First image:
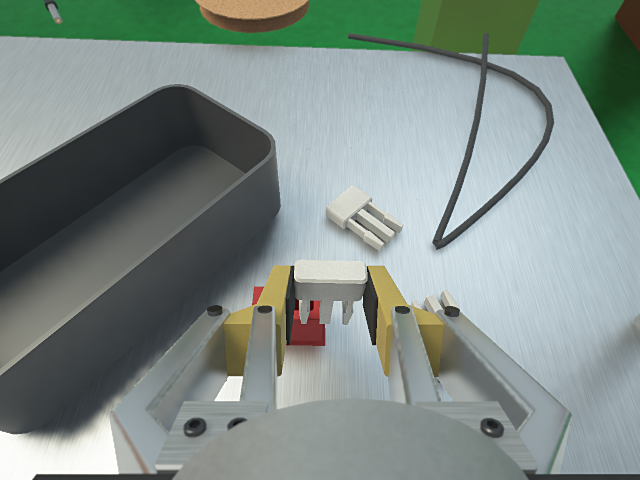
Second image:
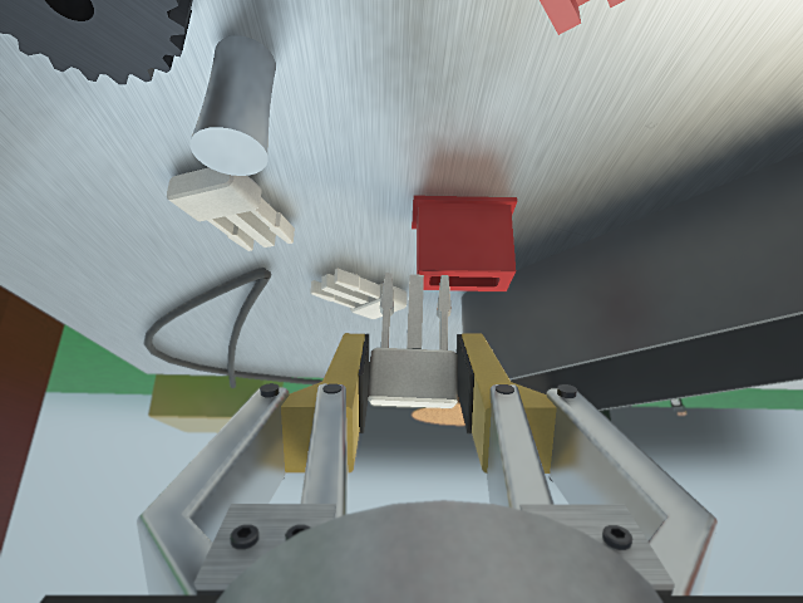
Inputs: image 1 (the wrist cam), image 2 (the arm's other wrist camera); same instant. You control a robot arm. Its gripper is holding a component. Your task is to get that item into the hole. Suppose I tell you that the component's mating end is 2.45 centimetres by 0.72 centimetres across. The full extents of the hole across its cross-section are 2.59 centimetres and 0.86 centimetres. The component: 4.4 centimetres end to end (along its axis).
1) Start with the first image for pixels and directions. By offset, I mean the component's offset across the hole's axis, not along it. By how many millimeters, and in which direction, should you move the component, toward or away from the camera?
10 mm away from the camera
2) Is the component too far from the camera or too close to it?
Too close to the camera, by 10 mm.
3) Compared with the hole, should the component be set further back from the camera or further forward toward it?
Further back
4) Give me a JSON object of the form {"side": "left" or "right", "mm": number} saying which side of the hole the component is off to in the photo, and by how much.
{"side": "right", "mm": 18}
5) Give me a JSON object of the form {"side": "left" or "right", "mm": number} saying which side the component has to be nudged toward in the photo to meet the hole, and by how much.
{"side": "left", "mm": 18}
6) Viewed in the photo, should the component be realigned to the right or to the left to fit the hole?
Left
